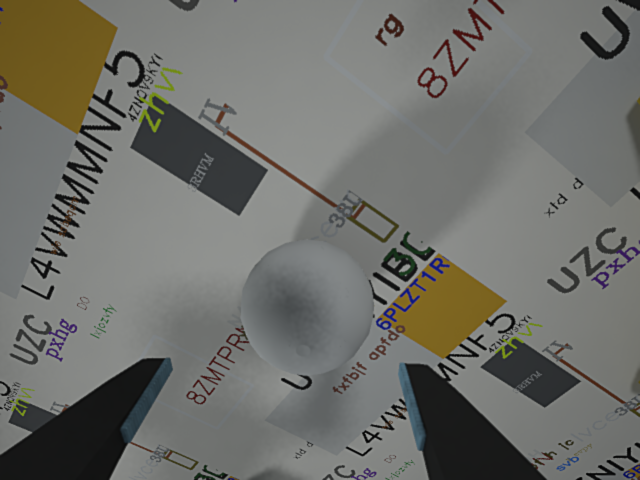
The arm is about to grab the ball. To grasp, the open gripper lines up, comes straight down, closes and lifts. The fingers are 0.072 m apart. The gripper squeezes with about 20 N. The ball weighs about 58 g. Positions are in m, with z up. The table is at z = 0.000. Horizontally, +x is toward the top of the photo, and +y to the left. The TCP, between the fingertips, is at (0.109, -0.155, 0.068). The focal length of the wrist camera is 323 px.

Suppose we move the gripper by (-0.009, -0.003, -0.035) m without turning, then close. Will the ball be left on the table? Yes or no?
No

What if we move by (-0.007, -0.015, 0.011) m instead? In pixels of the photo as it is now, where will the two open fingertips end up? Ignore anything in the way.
(208, 411) and (454, 417)
